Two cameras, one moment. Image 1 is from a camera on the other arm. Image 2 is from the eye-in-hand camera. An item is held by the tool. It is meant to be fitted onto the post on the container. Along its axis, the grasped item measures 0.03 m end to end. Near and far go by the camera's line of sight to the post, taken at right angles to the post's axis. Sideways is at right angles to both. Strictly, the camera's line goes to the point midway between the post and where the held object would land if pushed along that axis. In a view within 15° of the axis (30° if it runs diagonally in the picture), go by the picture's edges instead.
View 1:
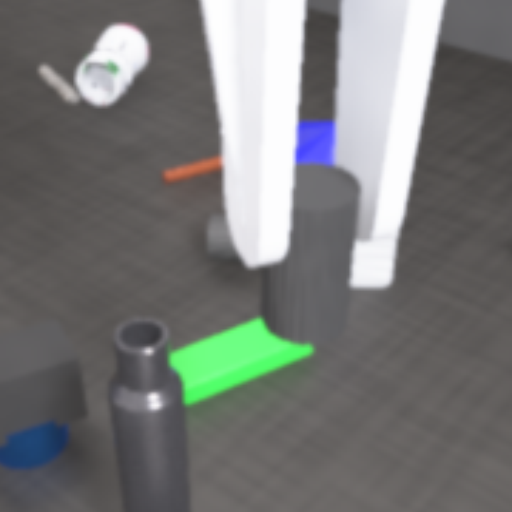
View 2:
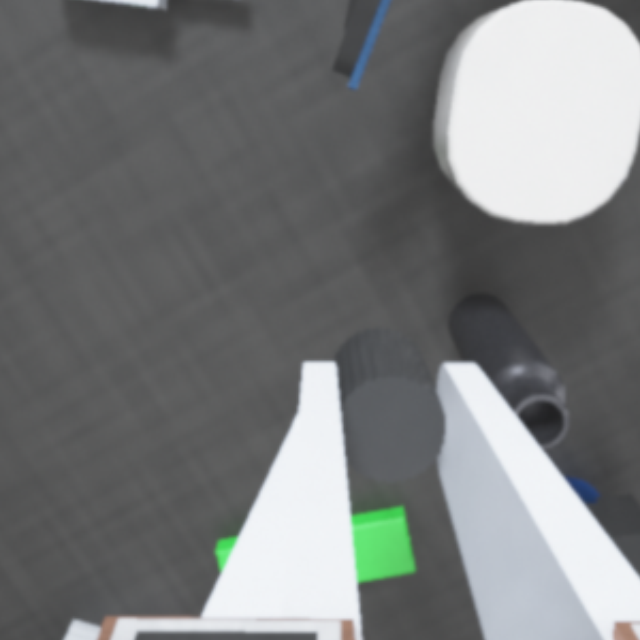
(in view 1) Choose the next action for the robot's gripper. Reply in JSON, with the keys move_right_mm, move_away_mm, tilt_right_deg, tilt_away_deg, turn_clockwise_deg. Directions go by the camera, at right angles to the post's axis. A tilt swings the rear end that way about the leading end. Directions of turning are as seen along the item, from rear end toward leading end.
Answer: {"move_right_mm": -32.4, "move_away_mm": 0.3, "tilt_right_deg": 0, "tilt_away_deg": 1, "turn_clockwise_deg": 0}
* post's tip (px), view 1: (141, 334)
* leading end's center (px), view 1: (303, 318)
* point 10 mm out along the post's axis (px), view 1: (137, 293)
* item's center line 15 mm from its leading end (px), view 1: (307, 255)
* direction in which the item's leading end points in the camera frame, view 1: [0.01, 0.75, 0.66]
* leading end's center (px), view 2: (378, 373)
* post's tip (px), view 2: (539, 423)
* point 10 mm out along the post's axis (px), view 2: (551, 443)
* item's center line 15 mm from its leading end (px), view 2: (383, 399)
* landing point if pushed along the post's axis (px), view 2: (377, 367)
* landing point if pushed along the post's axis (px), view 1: (303, 333)
